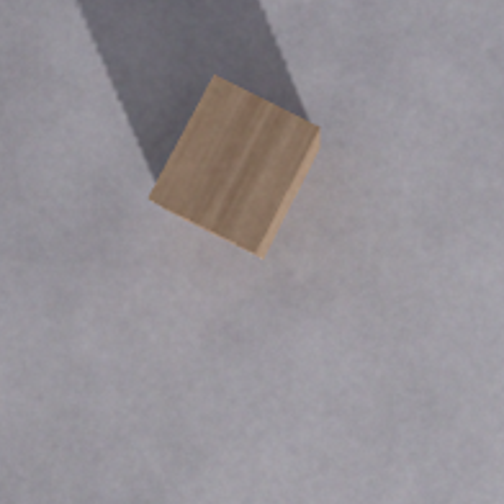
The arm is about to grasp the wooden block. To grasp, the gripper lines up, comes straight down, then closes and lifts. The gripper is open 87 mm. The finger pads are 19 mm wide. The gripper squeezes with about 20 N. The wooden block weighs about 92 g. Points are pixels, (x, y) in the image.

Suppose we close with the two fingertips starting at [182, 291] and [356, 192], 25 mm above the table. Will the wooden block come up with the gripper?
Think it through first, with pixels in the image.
Way in: clear.
The fingers overlap it by 28 mm from their tips.
They meet a corner or a slope.
That's too steep for friction to hold.
Answer: No.
